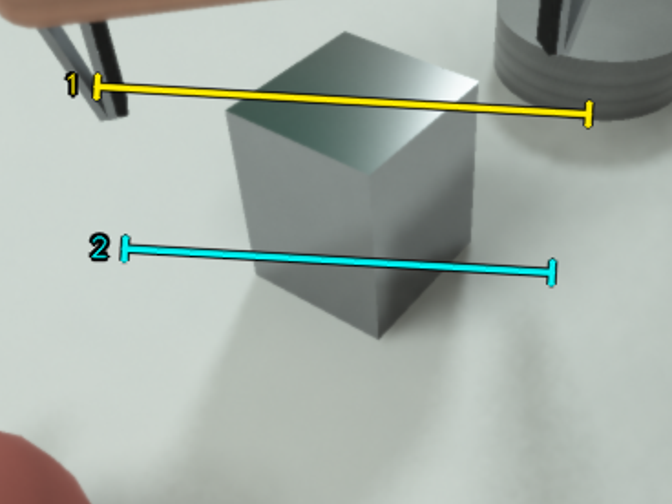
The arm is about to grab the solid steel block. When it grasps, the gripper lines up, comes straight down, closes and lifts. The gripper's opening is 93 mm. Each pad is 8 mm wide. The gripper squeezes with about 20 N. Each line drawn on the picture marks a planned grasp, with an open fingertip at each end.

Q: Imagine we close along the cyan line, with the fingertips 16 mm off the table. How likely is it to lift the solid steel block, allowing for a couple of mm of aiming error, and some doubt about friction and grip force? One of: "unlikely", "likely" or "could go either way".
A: unlikely
